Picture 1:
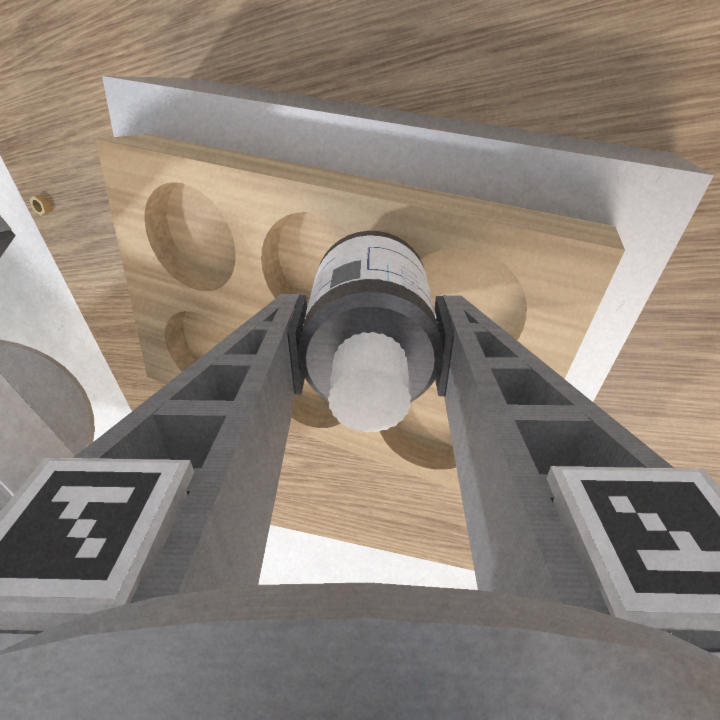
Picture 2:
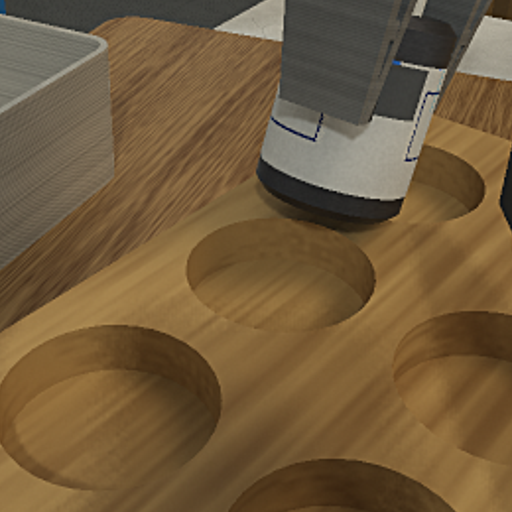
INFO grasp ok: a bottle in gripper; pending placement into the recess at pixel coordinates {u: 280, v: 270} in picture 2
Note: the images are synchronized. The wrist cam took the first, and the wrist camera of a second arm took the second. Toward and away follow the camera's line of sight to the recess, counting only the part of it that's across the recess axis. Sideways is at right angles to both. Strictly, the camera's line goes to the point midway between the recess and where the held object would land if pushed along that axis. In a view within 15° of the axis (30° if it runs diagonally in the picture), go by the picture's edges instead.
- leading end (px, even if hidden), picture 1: [370, 281]
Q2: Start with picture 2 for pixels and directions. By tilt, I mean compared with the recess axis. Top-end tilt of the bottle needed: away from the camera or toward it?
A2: The top end needs tilting 16.8° toward the camera.
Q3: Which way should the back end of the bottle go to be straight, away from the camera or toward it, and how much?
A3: Toward the camera, 16.8 degrees.
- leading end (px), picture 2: [324, 199]
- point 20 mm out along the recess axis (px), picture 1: [278, 298]
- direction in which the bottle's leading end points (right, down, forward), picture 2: [-0.24, 0.92, 0.31]
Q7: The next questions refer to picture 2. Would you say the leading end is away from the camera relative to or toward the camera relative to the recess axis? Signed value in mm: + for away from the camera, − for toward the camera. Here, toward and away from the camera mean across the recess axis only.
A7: +19
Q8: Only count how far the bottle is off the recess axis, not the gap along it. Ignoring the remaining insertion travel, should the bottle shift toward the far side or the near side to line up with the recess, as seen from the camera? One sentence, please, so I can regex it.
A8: It should shift toward the near side.
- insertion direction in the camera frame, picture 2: [-0.01, 0.83, 0.55]
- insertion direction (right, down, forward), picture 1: [0.36, -0.50, 0.79]
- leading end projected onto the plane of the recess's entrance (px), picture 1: [376, 276]
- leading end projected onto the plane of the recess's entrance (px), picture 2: [322, 217]
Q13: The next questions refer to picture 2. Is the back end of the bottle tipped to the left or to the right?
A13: right
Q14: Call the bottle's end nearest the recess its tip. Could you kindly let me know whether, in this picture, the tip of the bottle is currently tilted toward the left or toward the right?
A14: The tip is tilted toward the left.
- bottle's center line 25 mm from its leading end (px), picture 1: [370, 327]
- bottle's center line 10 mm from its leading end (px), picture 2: [338, 152]
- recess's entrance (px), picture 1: [312, 272]
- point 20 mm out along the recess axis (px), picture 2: [286, 179]
